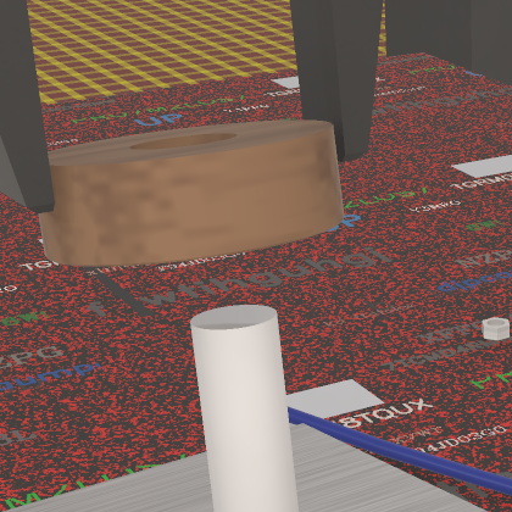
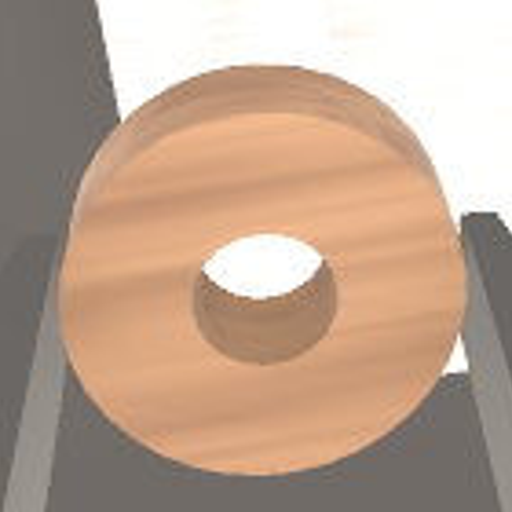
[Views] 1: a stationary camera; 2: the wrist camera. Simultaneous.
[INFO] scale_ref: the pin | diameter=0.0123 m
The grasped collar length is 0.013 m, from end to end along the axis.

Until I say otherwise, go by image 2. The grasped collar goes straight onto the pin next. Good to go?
Not yet. Swing the grasped collar's tail end 5 degrees away from the camera, pivoting on its leading end. Move the grasped collar 5 mm right and 2 mm towards the camera. Then push it straight on.
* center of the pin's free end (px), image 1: [233, 316]
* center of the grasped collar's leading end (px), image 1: [197, 235]
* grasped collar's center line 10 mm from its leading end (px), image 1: [187, 164]
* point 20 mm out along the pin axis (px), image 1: [217, 180]
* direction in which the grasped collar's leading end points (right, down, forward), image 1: [0.10, 0.97, 0.21]
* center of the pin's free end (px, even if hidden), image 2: [296, 160]
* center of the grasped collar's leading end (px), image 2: [261, 237]
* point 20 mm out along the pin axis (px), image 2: [306, 256]
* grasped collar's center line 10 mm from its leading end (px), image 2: [264, 284]
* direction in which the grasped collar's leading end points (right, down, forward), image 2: [-0.10, -0.28, 0.95]
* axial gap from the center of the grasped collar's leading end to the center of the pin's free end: 13 mm
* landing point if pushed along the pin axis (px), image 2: [258, 176]
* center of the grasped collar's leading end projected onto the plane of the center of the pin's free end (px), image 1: [208, 326]
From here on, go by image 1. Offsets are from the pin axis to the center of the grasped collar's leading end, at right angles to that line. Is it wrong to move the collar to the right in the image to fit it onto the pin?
No
